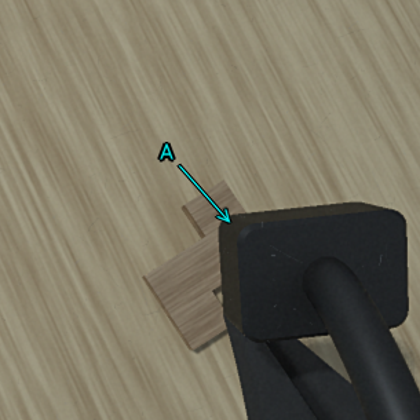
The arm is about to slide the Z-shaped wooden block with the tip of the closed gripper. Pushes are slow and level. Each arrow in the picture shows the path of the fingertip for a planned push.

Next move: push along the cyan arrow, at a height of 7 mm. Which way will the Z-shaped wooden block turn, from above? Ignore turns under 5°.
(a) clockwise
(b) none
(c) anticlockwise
a
